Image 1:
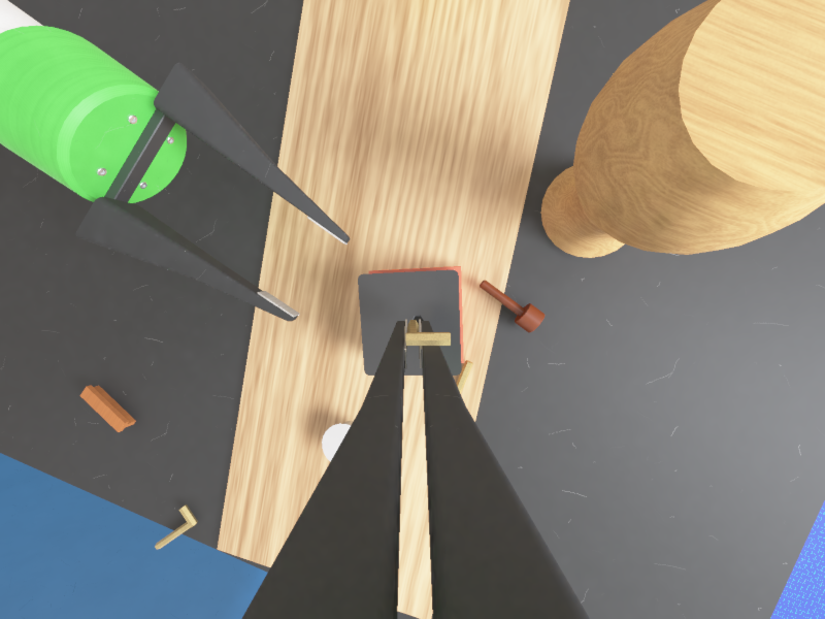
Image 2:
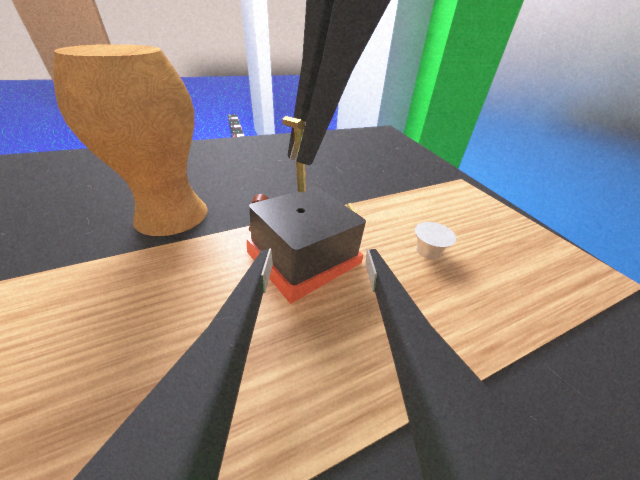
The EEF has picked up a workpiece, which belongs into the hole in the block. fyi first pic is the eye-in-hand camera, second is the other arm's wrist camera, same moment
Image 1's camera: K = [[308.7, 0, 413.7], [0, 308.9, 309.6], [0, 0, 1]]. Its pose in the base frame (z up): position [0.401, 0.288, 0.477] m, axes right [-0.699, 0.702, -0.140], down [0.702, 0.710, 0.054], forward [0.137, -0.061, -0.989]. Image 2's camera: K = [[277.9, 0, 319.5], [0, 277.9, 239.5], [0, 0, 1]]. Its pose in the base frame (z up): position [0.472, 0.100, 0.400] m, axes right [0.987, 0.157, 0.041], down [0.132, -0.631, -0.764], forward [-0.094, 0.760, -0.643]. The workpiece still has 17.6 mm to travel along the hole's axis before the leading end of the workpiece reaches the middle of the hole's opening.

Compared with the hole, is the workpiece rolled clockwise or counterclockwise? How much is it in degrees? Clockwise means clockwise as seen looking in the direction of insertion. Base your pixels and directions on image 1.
2.3° clockwise

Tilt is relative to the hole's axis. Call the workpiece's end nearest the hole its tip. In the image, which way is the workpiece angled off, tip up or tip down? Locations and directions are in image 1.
Tip down

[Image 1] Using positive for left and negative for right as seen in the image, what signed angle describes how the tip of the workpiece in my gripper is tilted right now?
8.1°

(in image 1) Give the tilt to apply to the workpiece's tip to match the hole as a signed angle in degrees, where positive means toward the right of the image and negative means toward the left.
+8.1°
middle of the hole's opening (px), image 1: x=417, y=320
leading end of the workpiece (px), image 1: x=413, y=324
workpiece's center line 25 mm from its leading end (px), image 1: x=413, y=330
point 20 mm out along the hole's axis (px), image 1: x=413, y=326
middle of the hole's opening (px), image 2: x=300, y=210
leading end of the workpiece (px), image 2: x=301, y=191
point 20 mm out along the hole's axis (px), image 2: x=302, y=187
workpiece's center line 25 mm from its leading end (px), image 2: x=300, y=158
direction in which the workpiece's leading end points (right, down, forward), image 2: [0.01, 0.85, 0.53]
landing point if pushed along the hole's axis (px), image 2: x=300, y=211
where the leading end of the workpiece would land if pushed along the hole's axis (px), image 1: x=416, y=319
